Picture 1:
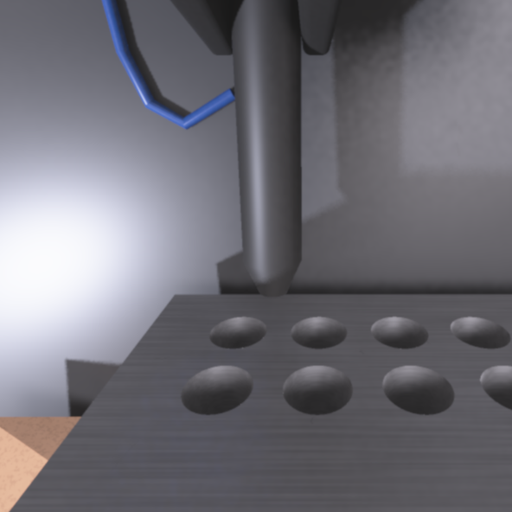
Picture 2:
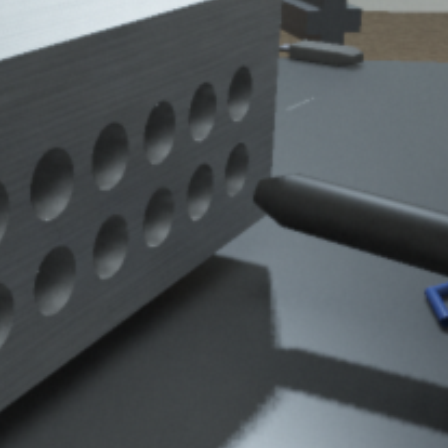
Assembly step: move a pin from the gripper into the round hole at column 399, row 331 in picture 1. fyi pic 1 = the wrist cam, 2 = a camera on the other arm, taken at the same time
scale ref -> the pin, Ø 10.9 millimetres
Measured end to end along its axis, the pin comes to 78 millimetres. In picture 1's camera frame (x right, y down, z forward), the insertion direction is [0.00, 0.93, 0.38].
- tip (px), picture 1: (273, 291)
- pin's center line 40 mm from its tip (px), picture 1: (267, 61)
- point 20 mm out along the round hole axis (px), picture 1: (407, 236)
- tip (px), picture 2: (259, 191)
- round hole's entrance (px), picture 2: (158, 217)
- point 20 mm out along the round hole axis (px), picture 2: (261, 240)
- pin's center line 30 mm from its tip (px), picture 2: (413, 235)
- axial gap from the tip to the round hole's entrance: 8 mm
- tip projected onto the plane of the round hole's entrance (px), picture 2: (220, 184)
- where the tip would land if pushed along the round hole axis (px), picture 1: (275, 328)
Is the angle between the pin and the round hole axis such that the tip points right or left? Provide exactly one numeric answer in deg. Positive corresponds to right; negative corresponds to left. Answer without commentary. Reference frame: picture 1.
-1
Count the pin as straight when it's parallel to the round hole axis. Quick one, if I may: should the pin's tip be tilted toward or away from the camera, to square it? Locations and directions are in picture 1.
Away
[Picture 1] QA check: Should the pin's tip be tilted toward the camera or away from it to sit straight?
The tip should be tilted 5° away from the camera.
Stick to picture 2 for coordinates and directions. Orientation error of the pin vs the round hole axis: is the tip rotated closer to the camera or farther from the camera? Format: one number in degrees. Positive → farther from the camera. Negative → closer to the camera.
-1
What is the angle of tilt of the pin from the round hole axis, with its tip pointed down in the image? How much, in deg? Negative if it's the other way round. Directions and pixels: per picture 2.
-5
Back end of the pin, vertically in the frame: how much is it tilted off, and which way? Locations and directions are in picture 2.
5°, down
